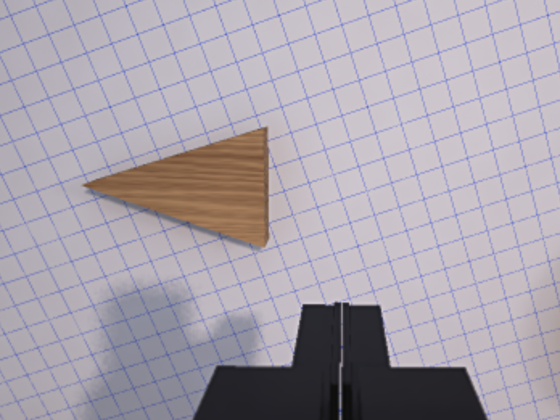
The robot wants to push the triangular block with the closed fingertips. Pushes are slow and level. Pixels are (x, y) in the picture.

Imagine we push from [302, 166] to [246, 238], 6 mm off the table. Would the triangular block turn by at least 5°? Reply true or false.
true

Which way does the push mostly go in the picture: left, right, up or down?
down
